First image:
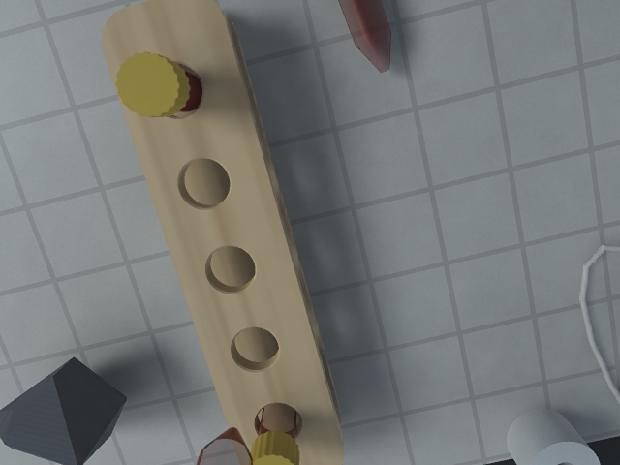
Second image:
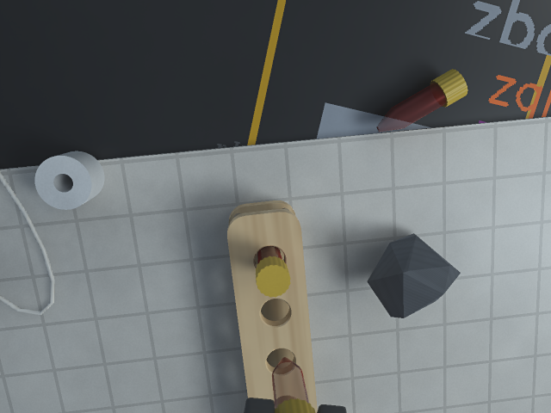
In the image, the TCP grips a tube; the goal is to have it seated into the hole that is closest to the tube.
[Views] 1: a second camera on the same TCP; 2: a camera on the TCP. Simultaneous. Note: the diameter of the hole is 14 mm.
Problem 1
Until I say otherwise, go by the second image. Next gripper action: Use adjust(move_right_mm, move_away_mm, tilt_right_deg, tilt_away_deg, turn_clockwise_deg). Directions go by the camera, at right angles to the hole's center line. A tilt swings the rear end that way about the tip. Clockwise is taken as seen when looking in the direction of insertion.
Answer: adjust(-0.8, 0.1, 0, 0, 0)
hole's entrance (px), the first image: (255, 349)
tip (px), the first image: (232, 432)
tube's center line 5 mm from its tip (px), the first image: (229, 447)
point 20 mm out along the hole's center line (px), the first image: (247, 384)
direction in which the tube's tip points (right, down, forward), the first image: [0.00, -0.22, 0.97]
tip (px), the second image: (284, 360)
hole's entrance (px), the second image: (275, 312)
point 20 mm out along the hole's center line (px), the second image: (278, 334)
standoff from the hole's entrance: 40.4 mm
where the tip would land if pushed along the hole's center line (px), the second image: (277, 312)
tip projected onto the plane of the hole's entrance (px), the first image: (253, 350)
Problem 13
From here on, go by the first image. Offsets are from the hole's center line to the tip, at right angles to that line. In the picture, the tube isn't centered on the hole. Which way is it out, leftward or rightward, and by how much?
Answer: Leftward, 0.6 mm
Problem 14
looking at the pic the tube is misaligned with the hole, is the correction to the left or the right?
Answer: to the right
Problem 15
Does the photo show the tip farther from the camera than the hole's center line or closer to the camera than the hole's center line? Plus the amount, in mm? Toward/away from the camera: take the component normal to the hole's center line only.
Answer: farther, 0.5 mm
